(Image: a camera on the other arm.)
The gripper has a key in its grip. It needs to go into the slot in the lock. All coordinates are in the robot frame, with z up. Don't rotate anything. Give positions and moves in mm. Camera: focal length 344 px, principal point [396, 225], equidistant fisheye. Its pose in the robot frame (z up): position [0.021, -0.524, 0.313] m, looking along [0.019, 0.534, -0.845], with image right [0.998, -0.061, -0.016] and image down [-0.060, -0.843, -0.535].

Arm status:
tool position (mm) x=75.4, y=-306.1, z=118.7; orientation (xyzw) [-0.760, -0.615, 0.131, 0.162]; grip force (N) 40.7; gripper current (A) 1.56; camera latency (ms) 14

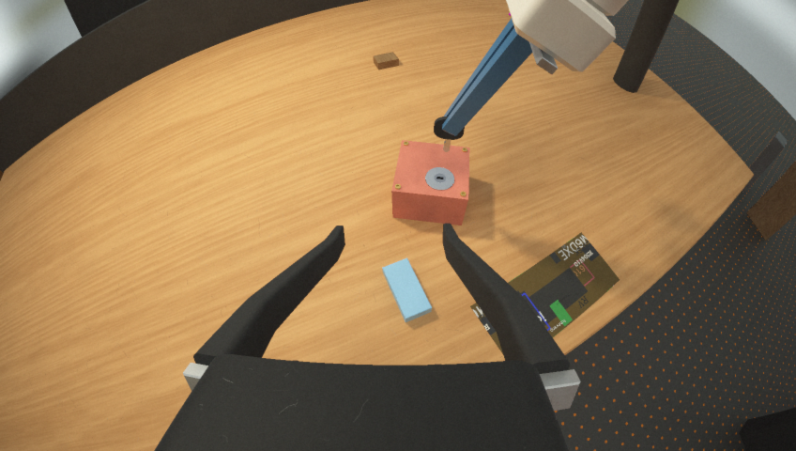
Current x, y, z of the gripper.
x=75.4, y=-306.1, z=118.7
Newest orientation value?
[-0.760, -0.615, 0.131, 0.162]
